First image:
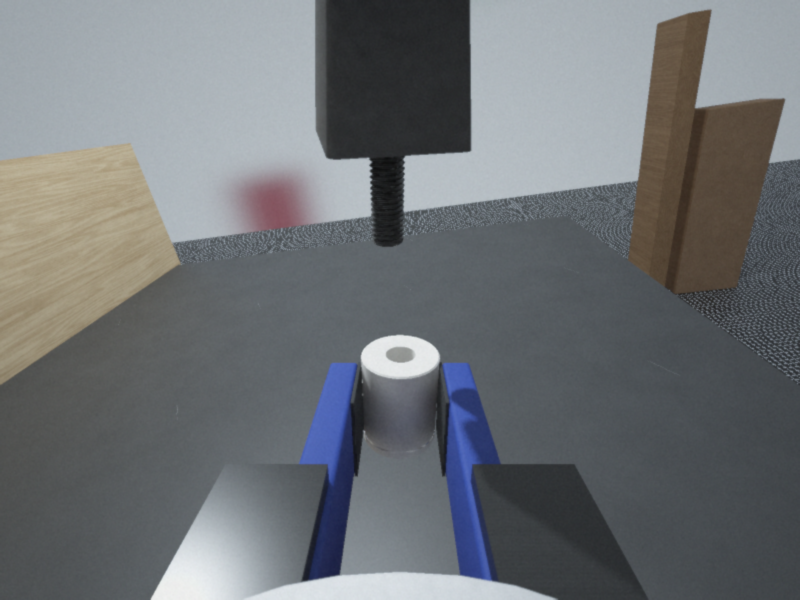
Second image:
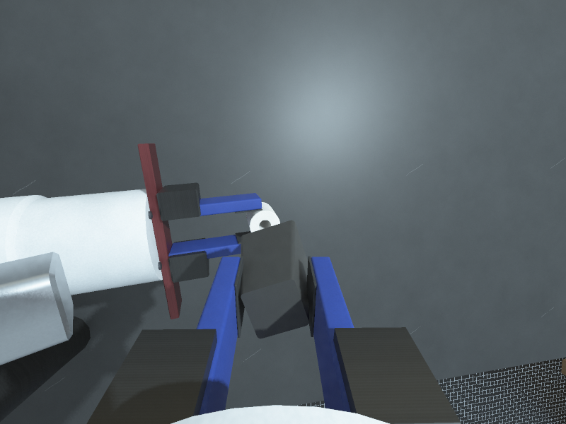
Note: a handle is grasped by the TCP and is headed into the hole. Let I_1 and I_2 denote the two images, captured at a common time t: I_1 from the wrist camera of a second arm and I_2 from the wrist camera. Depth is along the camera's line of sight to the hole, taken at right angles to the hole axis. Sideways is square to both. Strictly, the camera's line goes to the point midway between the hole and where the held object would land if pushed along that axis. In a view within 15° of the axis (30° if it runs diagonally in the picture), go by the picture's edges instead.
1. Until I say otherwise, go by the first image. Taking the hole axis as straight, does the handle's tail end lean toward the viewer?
yes
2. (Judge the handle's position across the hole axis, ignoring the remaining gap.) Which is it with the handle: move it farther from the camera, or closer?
Move it closer to the camera, 2.0 mm.
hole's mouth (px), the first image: (400, 354)
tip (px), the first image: (387, 240)
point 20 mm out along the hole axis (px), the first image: (401, 287)
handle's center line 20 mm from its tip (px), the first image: (387, 156)
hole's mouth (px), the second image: (265, 225)
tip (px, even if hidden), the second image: (275, 236)
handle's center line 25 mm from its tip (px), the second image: (275, 253)
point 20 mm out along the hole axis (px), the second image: (269, 235)
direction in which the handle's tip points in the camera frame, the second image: [-0.02, -0.27, 0.96]
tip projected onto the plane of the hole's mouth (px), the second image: (267, 220)
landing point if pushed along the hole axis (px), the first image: (387, 350)
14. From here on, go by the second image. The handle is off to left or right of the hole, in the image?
Right
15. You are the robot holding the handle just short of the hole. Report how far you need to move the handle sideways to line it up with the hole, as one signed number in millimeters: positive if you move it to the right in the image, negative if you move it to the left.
-3.2 mm
